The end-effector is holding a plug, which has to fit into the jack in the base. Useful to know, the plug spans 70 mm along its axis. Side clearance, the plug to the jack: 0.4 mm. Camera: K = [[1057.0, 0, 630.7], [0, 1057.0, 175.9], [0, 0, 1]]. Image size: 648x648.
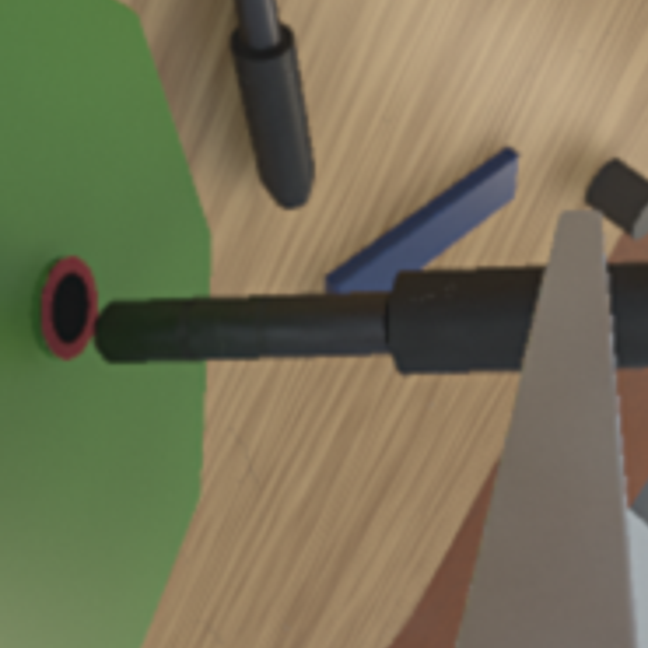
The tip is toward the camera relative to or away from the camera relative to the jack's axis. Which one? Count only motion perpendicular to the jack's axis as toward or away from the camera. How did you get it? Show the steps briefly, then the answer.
Tip at (104, 332), jack at (70, 307)
Gap along the axis ≈ 2.2 mm
Pushed straight in, it lands at (82, 332)
Its miss has a component of 13.2 px away from the camera
Scale that way ≈ 5.47 px/mm
Offset = 13.2 / 5.47 = 2.4 mm
=> Away
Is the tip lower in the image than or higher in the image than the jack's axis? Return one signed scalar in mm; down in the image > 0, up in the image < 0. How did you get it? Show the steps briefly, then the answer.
Tip at (104, 332), jack at (70, 307)
Gap along the axis ≈ 2.2 mm
Pushed straight in, it lands at (82, 332)
Its miss has a component of 24.9 px down in the image
Scale that way ≈ 10.3 px/mm
Offset = 24.9 / 10.3 = 2.4 mm
=> 2.4
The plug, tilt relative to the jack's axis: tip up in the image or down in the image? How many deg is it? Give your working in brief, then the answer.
Tip at (104, 332)
50 mm back along its center line: (607, 315)
If it were straight, that would be at (609, 326)
The difference has a component of 10.6 px up in the image
At about 10.37 px/mm, that's 10.6 / 10.37 = 1.0 mm
Its tail end leans asin(1.0 / 50) = 1° that way, so its tip points down in the image
=> 1° down
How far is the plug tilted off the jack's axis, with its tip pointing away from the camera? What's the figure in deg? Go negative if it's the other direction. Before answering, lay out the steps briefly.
If it were straight, the plug would be seen about 63° from end-on
It's seen about 60° from end-on
Its tail end leans 63 - 60 = 3° toward the camera, so its tip points away from the camera
=> 3
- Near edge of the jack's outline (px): (50, 307)
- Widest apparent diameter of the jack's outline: 73 px
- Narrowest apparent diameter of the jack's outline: 39 px
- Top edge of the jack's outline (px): (72, 271)
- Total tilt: 3°
